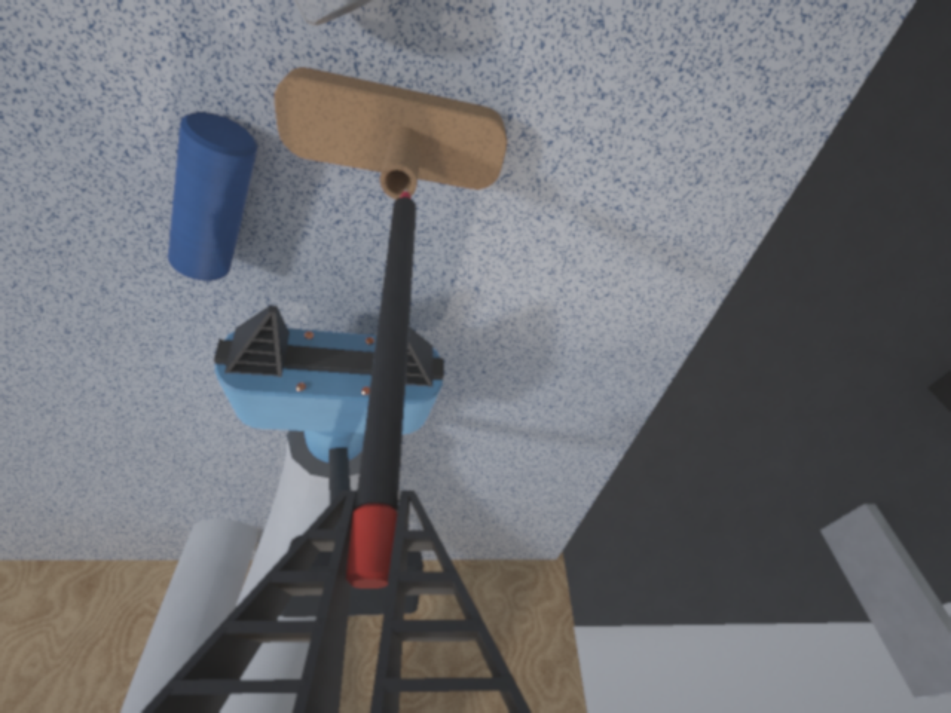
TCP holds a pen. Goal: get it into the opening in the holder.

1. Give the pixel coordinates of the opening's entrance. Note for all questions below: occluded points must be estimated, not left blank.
(398, 182)
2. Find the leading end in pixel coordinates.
(406, 190)
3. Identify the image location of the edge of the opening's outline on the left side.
(385, 179)
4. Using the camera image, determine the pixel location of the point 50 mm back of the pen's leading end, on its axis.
(399, 269)
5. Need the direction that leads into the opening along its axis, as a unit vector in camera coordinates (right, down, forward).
[-0.03, -0.73, 0.68]
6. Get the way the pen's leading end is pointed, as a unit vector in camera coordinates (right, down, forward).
[-0.05, -0.77, 0.64]
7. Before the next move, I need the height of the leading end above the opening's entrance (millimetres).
2.3 mm
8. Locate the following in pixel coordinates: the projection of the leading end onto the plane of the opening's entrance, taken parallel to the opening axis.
(407, 187)
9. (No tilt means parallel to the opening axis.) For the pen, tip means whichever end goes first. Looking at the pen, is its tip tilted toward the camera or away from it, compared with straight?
toward
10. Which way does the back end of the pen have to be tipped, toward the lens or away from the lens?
Toward the lens
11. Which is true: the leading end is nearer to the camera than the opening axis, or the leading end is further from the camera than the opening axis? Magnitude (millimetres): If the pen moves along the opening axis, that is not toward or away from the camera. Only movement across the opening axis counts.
Further, 0.9 mm
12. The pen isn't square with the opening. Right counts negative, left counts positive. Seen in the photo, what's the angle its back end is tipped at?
-2°
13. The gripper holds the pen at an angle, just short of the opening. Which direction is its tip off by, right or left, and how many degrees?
Left, 2 degrees
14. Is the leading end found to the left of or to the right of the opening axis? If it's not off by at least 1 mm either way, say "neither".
Right
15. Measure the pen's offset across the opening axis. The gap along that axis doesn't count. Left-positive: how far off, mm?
-3.7 mm
